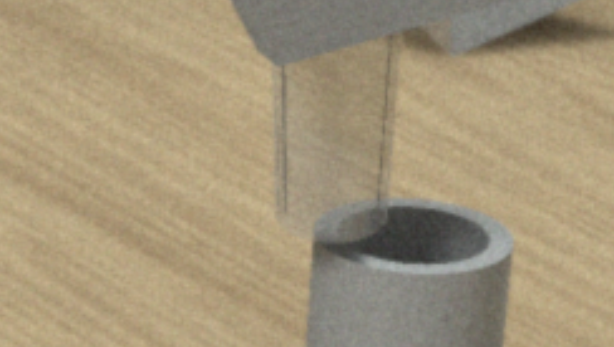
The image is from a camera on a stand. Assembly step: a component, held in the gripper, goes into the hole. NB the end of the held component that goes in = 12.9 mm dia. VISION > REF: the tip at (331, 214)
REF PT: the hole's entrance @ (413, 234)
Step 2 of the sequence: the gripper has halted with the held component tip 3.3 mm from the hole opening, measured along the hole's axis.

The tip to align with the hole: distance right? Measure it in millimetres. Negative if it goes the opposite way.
+7.7
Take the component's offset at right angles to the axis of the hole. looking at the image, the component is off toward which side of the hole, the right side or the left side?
the left side
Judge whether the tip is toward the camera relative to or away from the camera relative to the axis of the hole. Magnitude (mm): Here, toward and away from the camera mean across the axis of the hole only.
Toward, 4.5 mm
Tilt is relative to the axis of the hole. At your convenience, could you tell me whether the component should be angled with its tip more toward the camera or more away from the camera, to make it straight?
Toward
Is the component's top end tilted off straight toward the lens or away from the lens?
Toward the lens, 8 degrees.
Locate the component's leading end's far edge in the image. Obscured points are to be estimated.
(333, 187)
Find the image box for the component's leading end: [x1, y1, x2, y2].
[275, 187, 386, 242]
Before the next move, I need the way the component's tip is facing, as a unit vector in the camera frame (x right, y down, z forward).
[0.05, 0.84, 0.53]
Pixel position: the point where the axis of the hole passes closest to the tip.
(416, 202)
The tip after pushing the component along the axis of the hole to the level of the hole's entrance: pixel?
(328, 247)
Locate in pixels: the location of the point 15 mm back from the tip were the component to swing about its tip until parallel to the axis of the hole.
(342, 62)
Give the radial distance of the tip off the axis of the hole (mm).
9.0 mm
